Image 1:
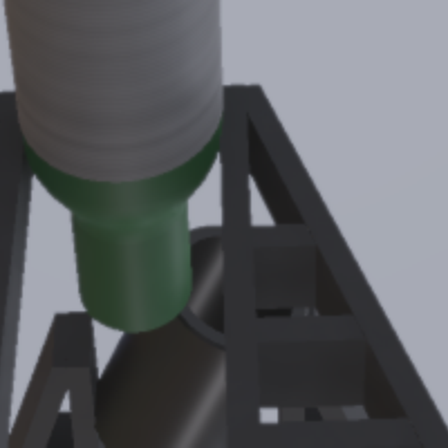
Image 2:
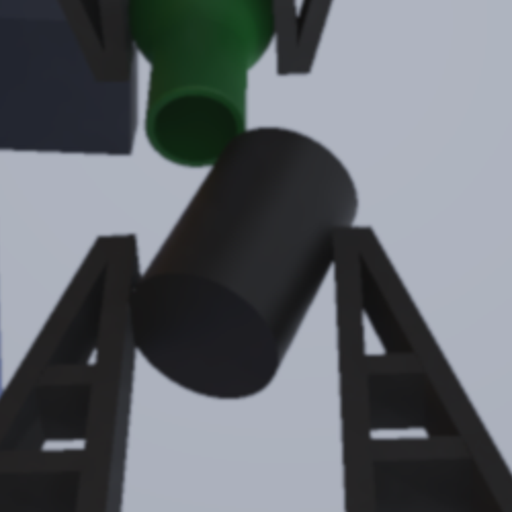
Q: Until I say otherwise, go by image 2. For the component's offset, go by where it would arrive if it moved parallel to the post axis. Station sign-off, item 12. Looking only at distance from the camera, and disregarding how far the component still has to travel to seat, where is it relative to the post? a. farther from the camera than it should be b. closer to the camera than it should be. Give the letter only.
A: a

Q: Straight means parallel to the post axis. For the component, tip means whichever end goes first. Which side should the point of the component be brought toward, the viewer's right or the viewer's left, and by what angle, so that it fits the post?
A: The viewer's left, 21°

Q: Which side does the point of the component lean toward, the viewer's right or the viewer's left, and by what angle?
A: The viewer's right, 21°

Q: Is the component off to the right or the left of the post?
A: It's off to the right.

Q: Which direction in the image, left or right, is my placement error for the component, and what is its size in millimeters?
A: Right, 9.3 mm

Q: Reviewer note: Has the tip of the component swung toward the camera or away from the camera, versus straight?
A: The tip has swung 2° toward the camera.

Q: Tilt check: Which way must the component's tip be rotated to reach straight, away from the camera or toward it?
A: The tip must be rotated 2° away from the camera.
